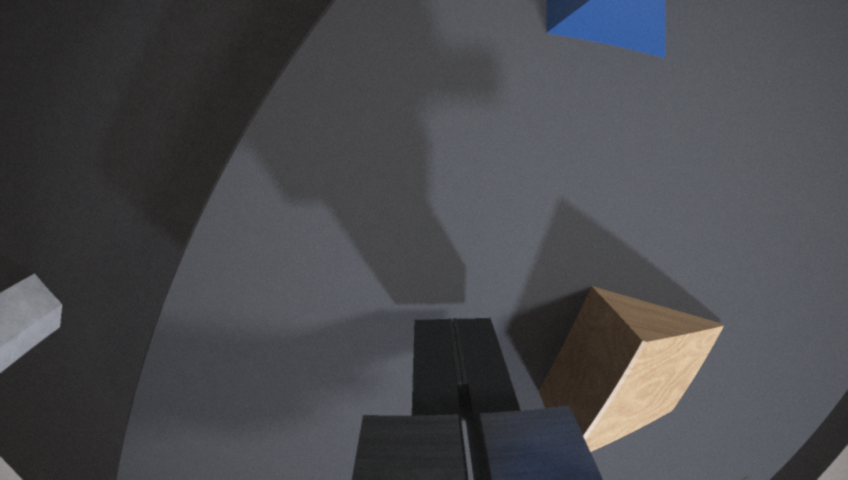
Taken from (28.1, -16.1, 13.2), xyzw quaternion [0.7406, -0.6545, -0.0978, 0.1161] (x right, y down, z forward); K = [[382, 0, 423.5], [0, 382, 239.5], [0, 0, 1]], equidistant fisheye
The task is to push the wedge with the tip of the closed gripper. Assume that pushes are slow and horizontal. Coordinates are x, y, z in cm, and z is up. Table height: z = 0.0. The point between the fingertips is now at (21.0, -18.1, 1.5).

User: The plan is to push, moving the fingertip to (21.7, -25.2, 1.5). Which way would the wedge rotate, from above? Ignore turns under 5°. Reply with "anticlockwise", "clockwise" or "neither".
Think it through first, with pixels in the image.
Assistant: The push goes from (452, 335) to (629, 330).
In the image, it goes mostly right.
The center of mass is at (633, 371).
The push's line passes above the center of mass.
Pushing right, above the center of mass, turns it clockwise.
Answer: clockwise

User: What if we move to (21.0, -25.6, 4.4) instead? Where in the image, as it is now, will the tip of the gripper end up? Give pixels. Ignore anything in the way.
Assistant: (664, 386)
